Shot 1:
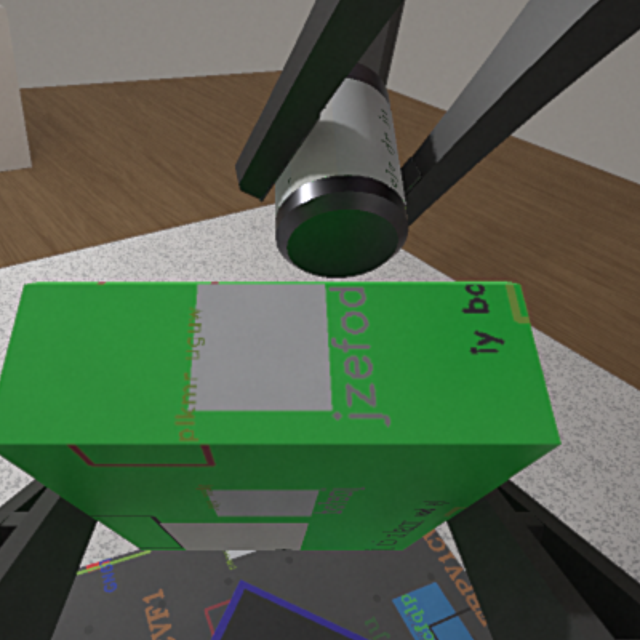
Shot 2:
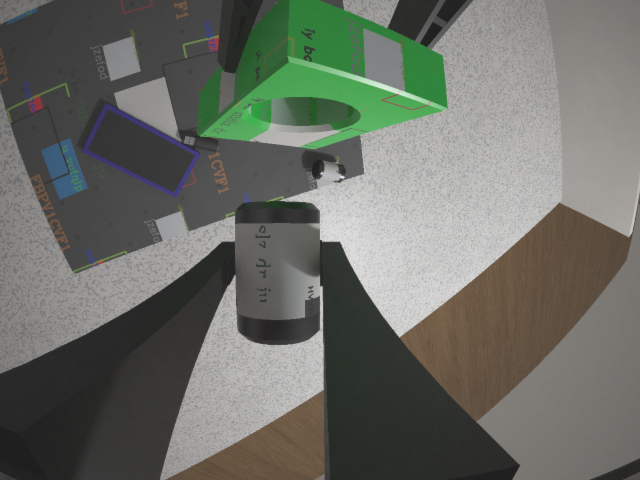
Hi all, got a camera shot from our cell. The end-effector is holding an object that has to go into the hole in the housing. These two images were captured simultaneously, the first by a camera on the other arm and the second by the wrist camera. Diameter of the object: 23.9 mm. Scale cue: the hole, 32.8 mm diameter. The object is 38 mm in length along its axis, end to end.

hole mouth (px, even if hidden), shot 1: (291, 396)
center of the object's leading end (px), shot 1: (341, 246)
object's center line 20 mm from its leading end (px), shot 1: (335, 165)
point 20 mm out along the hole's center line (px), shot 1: (289, 291)
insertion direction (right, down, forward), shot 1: [0.00, 0.88, -0.48]
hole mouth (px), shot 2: (301, 117)
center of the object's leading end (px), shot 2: (277, 203)
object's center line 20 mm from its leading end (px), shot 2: (277, 274)
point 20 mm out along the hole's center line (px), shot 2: (300, 180)
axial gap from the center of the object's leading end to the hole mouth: 27.5 mm
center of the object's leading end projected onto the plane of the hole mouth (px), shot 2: (278, 110)
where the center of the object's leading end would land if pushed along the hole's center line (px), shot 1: (352, 388)
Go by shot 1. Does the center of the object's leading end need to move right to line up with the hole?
no
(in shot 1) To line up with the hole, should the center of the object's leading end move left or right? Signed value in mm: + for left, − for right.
9.6
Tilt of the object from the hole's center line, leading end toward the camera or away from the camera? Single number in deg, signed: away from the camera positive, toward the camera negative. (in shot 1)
0
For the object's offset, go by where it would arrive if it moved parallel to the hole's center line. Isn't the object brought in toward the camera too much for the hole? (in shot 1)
Yes
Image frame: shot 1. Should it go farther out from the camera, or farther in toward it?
Farther out from the camera, 2.1 mm.
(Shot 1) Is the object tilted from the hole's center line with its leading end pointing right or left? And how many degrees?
0°
